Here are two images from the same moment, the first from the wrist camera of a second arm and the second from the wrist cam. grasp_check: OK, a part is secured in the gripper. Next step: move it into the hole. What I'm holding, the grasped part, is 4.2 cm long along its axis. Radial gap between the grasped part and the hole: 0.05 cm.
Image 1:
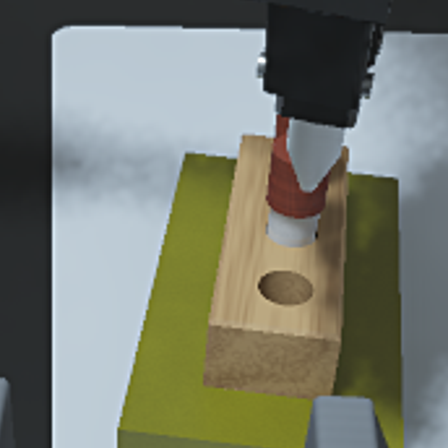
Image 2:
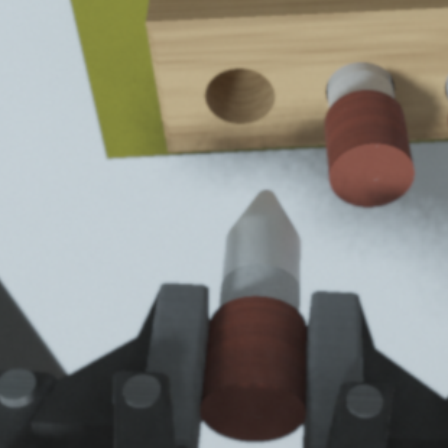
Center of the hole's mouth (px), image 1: [285, 287]
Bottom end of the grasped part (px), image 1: [307, 187]
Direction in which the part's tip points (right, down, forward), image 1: [-0.10, 0.75, 0.66]
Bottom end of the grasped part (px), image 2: [266, 195]
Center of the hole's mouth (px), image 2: [240, 96]
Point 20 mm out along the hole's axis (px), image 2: [238, 169]
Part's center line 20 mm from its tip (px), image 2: [260, 288]
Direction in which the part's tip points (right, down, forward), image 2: [-0.01, -0.69, 0.73]
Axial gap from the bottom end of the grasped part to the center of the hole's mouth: 24.8 mm
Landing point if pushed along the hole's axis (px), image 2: [265, 103]
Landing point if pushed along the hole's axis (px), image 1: [294, 276]

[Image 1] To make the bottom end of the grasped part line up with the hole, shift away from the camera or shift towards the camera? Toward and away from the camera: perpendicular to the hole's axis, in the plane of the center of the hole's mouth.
Towards

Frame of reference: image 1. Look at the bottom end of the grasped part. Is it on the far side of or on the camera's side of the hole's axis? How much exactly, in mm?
4.5 mm to the far side

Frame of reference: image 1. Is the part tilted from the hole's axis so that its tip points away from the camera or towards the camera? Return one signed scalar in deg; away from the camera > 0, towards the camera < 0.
3

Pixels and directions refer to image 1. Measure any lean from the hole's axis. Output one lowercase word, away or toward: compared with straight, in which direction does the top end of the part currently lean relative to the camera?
toward

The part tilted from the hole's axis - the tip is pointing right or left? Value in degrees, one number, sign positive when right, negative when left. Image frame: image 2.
3

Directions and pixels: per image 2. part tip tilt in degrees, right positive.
3
